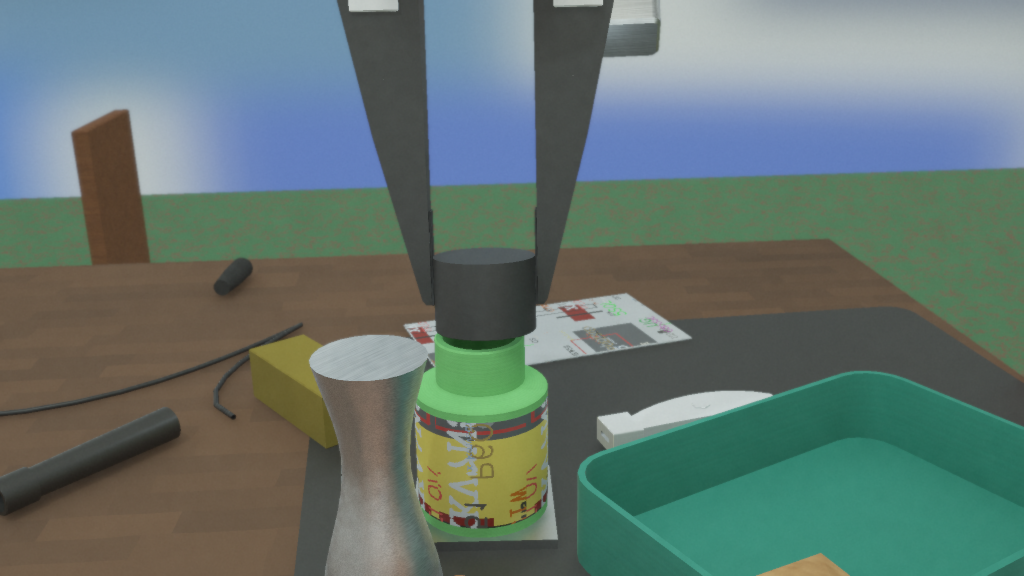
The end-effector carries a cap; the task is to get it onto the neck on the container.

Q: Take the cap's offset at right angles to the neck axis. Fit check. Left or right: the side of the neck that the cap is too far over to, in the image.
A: Right

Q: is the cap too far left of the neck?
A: no

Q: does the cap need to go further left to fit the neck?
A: yes

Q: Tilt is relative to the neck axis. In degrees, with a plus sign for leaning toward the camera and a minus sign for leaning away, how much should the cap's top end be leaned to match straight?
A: +8°

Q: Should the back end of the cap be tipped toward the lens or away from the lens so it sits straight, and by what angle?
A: Toward the lens, 8°

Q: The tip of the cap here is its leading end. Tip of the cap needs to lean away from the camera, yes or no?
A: Yes
